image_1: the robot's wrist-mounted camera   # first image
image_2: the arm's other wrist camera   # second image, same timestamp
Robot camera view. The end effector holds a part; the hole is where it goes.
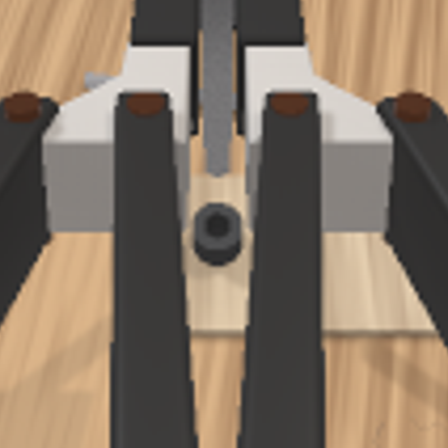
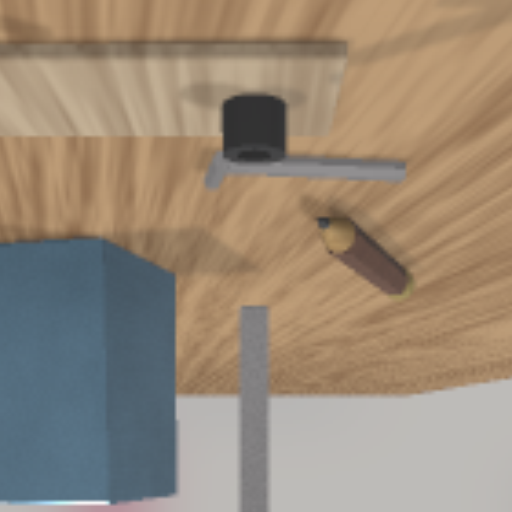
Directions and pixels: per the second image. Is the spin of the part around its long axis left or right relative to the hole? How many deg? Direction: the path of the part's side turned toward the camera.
Hard to tell from this view: somewhere between 14° left and 24° right. A closer look or another angle would help.

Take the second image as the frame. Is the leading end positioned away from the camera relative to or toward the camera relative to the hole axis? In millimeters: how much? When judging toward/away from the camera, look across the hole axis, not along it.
0 mm
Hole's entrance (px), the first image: (217, 225)
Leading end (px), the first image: (217, 165)
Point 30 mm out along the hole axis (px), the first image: (217, 155)
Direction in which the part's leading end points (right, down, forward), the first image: [0.00, 0.65, 0.76]
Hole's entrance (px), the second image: (254, 155)
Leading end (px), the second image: (254, 307)
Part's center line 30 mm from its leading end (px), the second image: (254, 478)
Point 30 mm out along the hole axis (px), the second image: (254, 333)
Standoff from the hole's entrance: 26 mm
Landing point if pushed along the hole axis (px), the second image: (253, 155)
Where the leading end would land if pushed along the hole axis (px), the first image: (217, 225)

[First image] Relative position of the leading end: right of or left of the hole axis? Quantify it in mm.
0 mm

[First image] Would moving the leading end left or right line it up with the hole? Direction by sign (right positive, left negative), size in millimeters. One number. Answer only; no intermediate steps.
0
